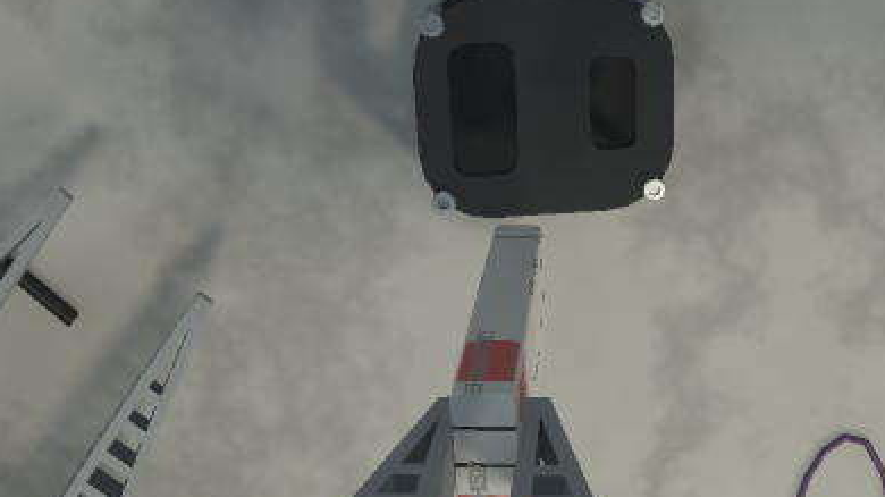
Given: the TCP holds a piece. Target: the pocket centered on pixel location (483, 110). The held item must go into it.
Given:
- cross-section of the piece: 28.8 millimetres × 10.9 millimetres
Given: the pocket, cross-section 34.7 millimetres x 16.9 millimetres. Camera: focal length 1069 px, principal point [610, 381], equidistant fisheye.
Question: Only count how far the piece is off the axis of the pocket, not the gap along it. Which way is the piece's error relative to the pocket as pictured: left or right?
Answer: Right
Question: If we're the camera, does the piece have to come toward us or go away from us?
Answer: toward us
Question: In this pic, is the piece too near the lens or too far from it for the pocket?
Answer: Too far
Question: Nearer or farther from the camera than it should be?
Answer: farther
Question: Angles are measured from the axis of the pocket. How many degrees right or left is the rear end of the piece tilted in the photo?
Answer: 7° left.
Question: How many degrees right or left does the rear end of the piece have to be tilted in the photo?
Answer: 7° right.
